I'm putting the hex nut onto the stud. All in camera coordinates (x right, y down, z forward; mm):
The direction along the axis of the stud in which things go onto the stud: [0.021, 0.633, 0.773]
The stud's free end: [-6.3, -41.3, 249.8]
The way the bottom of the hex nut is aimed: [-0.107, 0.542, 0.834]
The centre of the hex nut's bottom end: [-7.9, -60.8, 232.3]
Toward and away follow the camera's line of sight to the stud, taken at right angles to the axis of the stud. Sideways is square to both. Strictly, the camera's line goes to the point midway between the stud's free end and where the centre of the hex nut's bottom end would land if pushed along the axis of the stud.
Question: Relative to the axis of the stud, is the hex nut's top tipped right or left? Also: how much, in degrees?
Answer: 6.9° right

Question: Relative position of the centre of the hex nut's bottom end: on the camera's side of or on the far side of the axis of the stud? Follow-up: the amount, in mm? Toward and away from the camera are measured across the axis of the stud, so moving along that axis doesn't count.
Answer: 4 mm to the far side

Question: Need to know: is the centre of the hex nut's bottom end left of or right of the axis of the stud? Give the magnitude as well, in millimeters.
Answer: 1 mm left

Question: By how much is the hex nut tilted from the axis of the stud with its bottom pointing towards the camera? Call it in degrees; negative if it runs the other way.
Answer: -6.7
